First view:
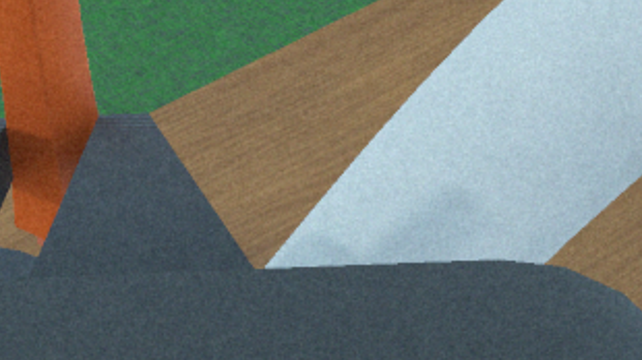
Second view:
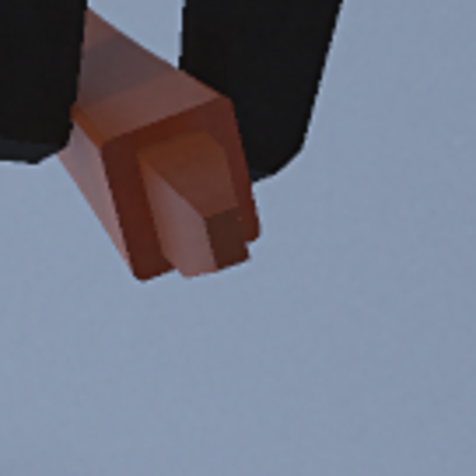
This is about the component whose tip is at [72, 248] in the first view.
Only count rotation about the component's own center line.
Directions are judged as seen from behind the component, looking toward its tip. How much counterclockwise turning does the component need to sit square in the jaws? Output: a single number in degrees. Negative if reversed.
31

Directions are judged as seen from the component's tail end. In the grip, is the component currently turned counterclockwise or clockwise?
clockwise

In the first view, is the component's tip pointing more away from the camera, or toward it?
away

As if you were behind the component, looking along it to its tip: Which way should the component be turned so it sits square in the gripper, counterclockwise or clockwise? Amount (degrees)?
counterclockwise, 31°

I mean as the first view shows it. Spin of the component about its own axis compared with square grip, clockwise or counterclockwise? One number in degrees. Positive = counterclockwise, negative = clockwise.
-31
